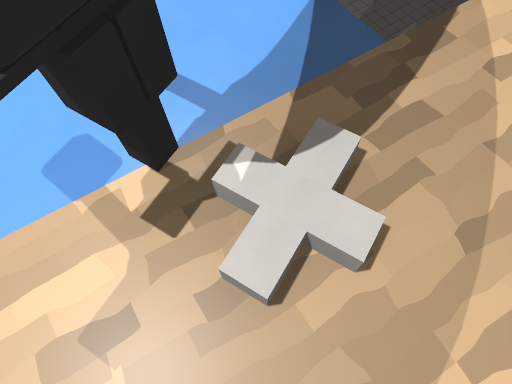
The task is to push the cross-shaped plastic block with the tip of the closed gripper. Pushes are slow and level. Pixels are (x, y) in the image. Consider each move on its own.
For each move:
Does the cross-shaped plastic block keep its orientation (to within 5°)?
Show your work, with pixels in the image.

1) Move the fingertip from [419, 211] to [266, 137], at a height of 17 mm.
Center of mass: [294, 205]
Looking along the push, its line passes 30 mm right of the center of mass.
Pushing on the right turns it counterclockwise.
Answer: No.

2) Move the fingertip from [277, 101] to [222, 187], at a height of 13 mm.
Center of mass: [294, 205]
Looking along the push, its line passes 43 mm right of the center of mass.
Pushing on the right turns it counterclockwise.
Answer: No.

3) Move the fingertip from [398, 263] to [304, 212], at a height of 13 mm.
Center of mass: [294, 205]
Looking along the push, its line passes 2 mm left of the center of mass.
That leaves almost no lever to turn it.
Answer: Yes.

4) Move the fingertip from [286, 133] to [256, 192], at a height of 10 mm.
Center of mass: [294, 205]
Looking along the push, its line passes 24 mm right of the center of mass.
Pushing on the right turns it counterclockwise.
Answer: No.
